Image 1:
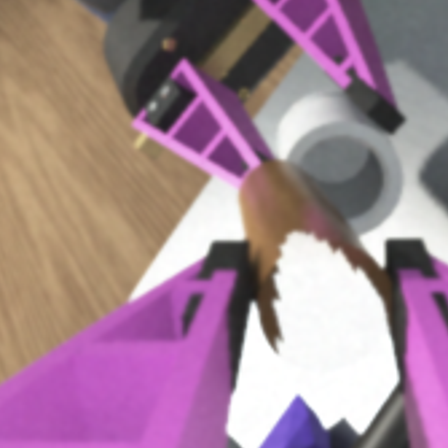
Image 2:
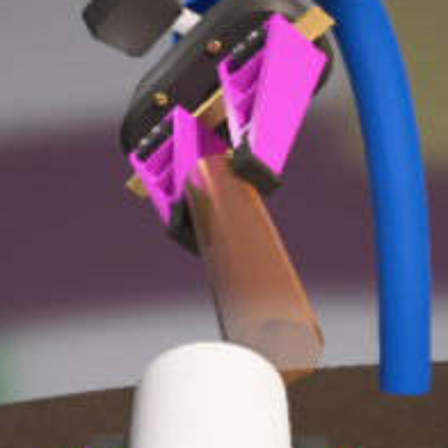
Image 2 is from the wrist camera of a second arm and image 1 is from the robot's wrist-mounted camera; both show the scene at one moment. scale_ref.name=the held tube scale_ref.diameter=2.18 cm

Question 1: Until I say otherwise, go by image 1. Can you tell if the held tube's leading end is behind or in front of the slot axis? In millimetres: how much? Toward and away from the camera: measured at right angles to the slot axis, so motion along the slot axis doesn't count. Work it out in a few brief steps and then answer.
Image 1: tip at [277, 198], slot at [342, 181]
Image 2: tip at [276, 354], slot at [210, 401]
Let g be the gap along the axis, d the offset away from image 1's camera, and s the offset to the right in image 1
s ≈ -18.0 mm
In image 1 it looks -0.1 mm out along the axis: 0.27 g + 0.95 d + 0.15 s = -0.1
In image 2 it looks 10.7 mm out along the axis: 0.69 g - 0.53 d - 0.49 s = 10.7
Solving: g = 4.0 mm, d = 1.6 mm
So: behind, 1.6 mm

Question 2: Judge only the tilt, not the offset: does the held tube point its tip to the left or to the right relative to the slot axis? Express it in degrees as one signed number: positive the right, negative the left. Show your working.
Tip at [277, 198]
50 mm back along its center line: [297, 243]
If it were straight, that would be at [275, 267]
The difference has a component of 24.9 px to the right
At about 4.8 px/mm, that's 24.9 / 4.8 = 5.2 mm
Its back end leans asin(5.2 / 50) = 6° that way, so its tip points to the left
So: -6

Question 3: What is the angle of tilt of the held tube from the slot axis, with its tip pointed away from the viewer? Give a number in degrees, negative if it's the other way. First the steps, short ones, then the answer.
Tip at [277, 198]
50 mm back along its center line: [297, 243]
If it were straight, that would be at [275, 267]
The difference has a component of 20.9 px toward the viewer
At about 4.5 px/mm, that's 20.9 / 4.5 = 4.6 mm
Its back end leans asin(4.6 / 50) = 5° that way, so its tip points away from the viewer
So: 5

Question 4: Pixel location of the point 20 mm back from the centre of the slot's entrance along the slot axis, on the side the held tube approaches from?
[347, 203]

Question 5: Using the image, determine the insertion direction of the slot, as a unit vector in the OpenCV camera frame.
[-0.04, -0.48, 0.88]

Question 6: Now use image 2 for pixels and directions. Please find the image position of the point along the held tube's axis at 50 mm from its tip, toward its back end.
[238, 243]

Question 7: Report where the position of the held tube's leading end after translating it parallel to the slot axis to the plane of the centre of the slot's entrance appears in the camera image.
[277, 365]

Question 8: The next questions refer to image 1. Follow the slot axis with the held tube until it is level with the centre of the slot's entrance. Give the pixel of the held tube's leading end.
[277, 194]
